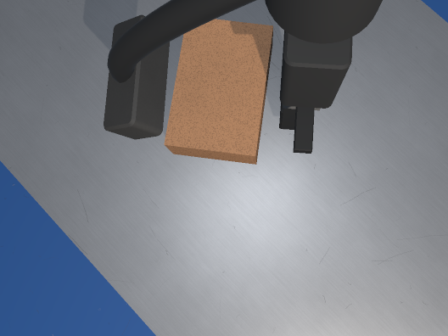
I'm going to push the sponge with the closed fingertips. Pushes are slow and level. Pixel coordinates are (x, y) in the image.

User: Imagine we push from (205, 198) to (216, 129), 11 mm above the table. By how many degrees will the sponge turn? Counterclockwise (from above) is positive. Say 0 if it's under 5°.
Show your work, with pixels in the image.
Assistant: In the image, it goes mostly up.
The center of mass is at (222, 91).
The push's line passes through the center of mass.
Pushing up, through the center of mass, slides it with almost no turn.
Answer: 0
